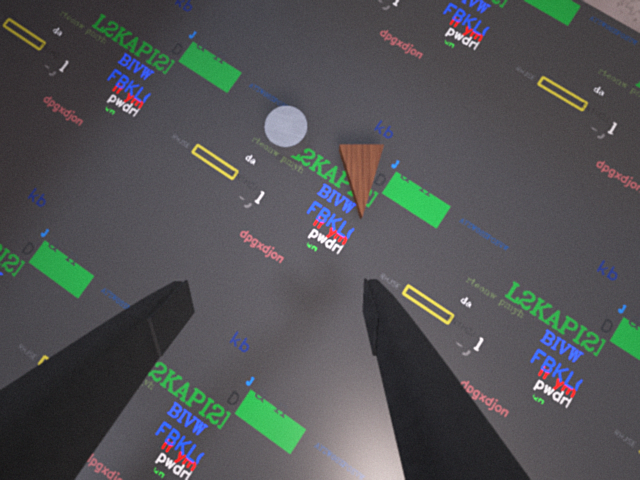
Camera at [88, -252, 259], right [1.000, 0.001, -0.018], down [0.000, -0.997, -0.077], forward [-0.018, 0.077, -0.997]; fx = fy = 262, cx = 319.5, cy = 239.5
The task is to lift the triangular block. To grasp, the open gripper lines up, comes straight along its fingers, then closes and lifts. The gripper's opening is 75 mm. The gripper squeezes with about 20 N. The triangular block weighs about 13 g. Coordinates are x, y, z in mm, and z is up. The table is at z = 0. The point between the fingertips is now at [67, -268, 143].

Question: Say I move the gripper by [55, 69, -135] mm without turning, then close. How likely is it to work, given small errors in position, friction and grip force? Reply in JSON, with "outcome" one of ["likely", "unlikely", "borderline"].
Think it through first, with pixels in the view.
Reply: Open fingertips: [320, 205] and [398, 204]
Their height above the table: 8 mm
Way in: clear.
The fingers overlap it by 11 mm from their tips.
Width at the pads: 11 mm
Once gripped, the pads press on it about 15° from head-on.
Weight: about 13 g
Center of mass: [360, 170]
The pads can hold that.
Answer: {"outcome": "likely"}
